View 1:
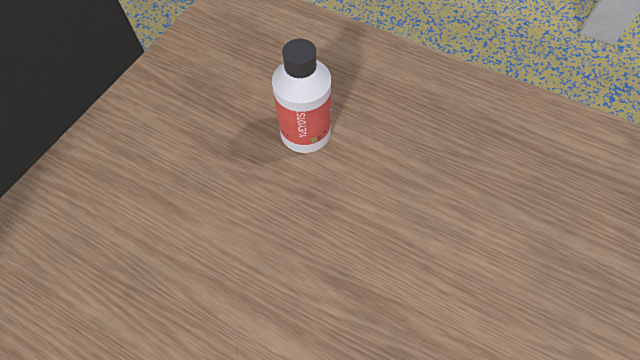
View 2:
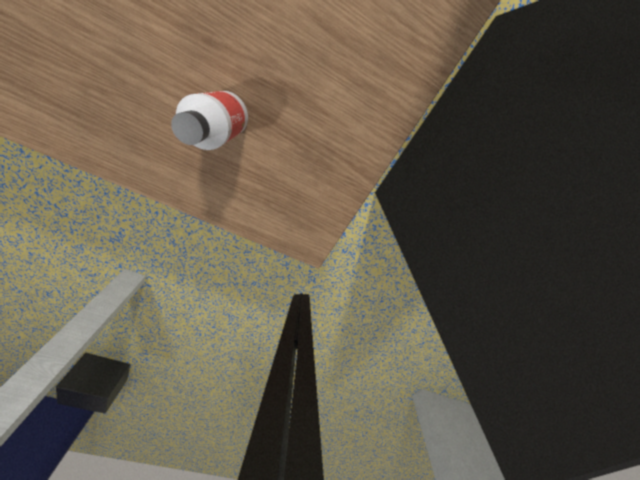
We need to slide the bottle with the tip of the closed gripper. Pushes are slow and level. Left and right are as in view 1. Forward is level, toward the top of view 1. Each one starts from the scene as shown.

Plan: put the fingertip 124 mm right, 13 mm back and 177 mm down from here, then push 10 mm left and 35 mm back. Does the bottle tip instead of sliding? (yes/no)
yes

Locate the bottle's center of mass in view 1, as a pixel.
[303, 102]

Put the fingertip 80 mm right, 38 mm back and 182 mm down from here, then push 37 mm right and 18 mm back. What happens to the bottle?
It starts to tip over.
